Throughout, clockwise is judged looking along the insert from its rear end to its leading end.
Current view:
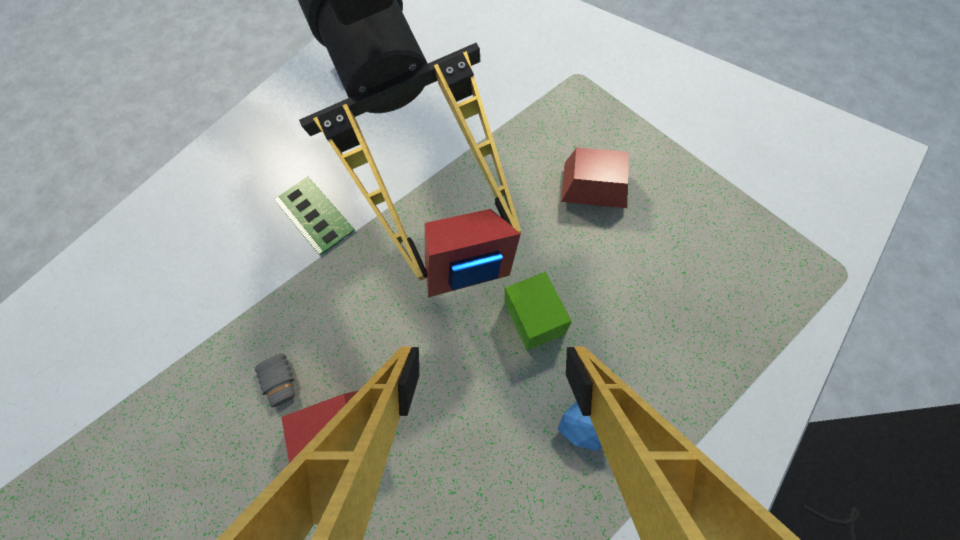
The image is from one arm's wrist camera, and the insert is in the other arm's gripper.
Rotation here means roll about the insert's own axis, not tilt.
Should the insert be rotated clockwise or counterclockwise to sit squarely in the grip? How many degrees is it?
clockwise, 18°
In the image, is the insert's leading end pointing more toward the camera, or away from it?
toward
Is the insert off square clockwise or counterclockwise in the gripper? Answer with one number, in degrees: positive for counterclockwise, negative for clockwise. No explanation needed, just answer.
+18
